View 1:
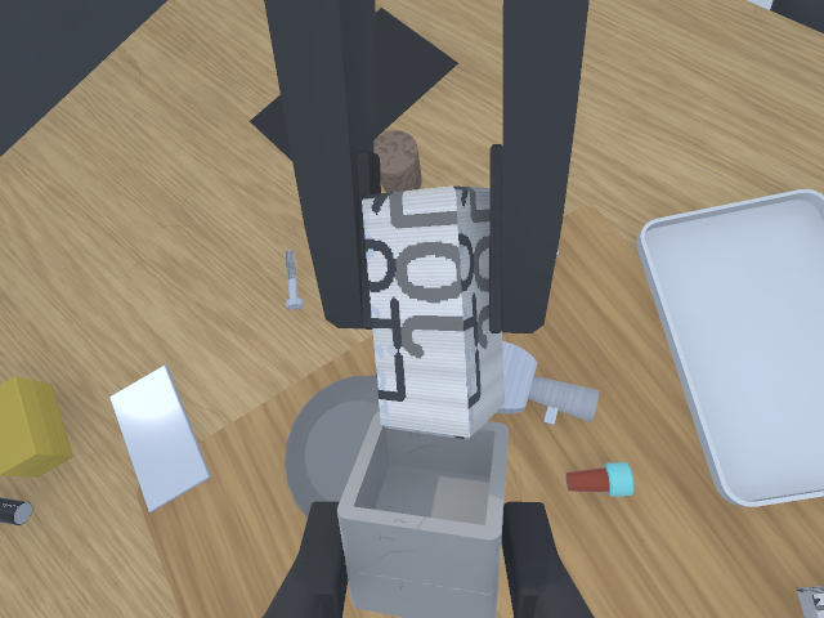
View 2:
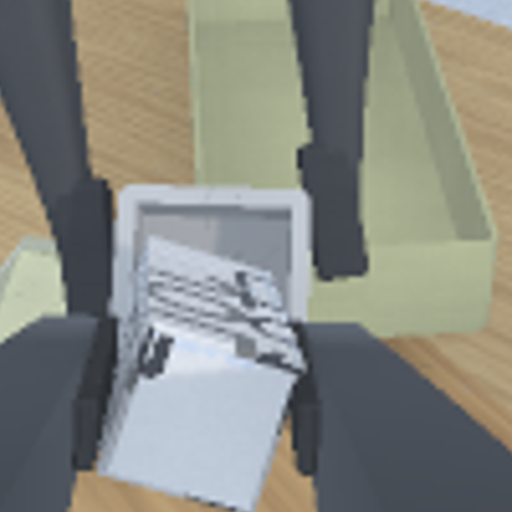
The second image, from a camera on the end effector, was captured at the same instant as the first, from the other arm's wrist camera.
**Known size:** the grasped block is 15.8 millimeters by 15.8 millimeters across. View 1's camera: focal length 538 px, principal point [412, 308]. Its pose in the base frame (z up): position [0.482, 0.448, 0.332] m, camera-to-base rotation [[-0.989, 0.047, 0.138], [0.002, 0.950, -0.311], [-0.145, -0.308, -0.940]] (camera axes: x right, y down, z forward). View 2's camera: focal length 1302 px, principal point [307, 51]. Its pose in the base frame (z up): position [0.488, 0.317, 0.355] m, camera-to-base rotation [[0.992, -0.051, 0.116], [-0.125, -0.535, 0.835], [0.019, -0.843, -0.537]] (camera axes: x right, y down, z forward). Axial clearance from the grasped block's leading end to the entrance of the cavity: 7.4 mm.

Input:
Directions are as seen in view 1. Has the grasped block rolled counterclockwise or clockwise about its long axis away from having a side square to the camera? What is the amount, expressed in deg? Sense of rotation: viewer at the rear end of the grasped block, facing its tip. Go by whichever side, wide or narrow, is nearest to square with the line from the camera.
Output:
clockwise, 27°
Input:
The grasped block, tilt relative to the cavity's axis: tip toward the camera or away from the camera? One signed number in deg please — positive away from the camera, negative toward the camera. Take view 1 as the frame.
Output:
-20
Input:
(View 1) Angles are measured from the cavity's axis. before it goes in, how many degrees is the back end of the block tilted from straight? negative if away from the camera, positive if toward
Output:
-20°
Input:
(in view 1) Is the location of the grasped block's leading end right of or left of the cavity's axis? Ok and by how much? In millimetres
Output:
right, 3 mm
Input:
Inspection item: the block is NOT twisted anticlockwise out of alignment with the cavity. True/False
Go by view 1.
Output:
True
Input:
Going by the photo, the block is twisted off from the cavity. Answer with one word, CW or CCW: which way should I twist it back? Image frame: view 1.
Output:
CCW
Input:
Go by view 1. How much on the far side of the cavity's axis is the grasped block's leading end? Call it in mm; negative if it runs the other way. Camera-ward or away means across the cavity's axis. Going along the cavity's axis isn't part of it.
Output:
+4
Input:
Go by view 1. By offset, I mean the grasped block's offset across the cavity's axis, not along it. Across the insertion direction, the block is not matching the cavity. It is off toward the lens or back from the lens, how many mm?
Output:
Back from the lens, 4 mm.
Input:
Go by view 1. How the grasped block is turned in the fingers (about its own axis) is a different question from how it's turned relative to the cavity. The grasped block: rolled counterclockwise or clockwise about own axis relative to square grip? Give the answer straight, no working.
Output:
clockwise
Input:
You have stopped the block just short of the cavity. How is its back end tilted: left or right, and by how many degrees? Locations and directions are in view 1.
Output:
Left, 2°
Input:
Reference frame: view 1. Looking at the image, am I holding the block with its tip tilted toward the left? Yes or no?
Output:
No
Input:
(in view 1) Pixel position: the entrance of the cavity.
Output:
[429, 466]
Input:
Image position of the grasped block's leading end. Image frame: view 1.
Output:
[445, 418]
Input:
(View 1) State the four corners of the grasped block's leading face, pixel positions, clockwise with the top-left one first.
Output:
[387, 428], [427, 400], [499, 408], [467, 439]
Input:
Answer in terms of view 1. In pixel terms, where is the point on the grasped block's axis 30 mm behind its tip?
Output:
[433, 240]
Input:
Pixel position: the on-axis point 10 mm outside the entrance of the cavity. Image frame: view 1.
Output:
[427, 421]
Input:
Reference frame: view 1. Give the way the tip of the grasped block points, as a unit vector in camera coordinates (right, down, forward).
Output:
[0.07, 0.98, 0.16]
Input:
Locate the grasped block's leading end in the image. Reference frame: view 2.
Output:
[189, 311]
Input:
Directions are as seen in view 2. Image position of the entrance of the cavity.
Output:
[210, 284]
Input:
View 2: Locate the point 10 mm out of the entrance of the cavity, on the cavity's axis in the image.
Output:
[207, 277]
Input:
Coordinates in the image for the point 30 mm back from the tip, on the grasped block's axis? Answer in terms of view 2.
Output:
[198, 394]
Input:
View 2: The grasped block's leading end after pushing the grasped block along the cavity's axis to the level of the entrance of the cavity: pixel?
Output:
[192, 315]
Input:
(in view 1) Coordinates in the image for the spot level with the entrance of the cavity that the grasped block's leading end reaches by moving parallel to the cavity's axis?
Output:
[445, 450]
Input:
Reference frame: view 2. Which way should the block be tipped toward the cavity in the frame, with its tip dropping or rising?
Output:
dropping
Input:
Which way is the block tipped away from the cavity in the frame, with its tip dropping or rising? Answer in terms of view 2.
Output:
rising
